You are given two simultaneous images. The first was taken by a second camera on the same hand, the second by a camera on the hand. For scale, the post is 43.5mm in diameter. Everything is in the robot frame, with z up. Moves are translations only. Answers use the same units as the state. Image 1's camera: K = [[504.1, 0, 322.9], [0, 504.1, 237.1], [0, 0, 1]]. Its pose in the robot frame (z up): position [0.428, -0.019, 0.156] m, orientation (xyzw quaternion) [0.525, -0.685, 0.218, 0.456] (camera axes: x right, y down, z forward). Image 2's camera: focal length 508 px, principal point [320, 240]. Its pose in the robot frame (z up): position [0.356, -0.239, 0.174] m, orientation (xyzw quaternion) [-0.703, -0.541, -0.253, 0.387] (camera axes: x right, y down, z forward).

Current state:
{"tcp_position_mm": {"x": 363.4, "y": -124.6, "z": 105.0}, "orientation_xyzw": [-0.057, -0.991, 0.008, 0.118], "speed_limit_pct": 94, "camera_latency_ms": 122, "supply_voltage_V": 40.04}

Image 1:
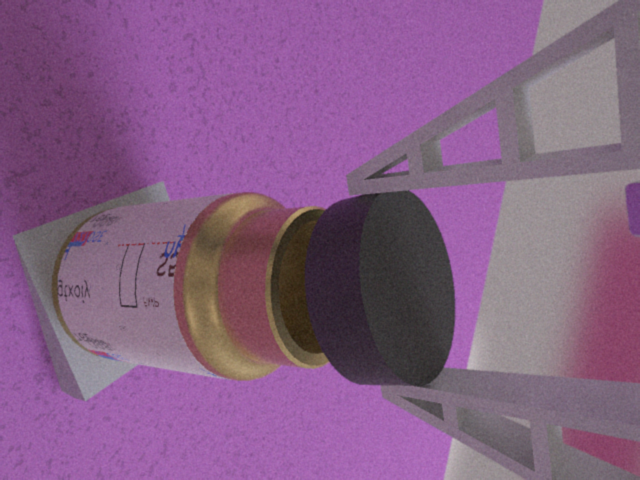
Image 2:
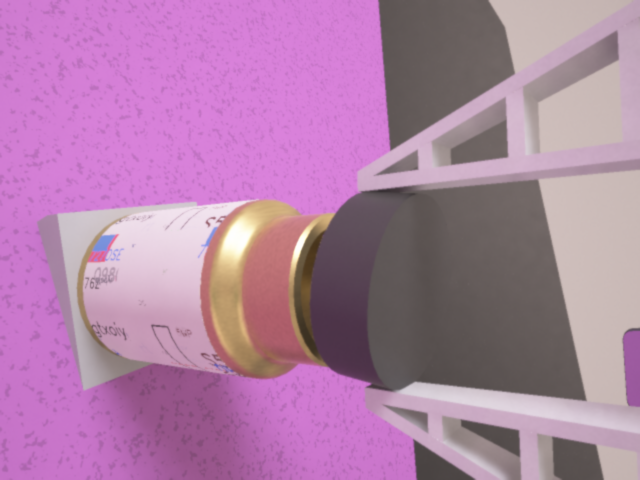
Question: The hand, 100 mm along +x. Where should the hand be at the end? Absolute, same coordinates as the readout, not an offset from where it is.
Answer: {"x": 463.4, "y": -124.6, "z": 105.0}
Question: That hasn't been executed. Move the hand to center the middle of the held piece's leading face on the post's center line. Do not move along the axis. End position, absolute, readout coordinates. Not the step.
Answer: {"x": 365.9, "y": -120.9, "z": 104.4}
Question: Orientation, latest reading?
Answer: [-0.057, -0.991, 0.008, 0.118]
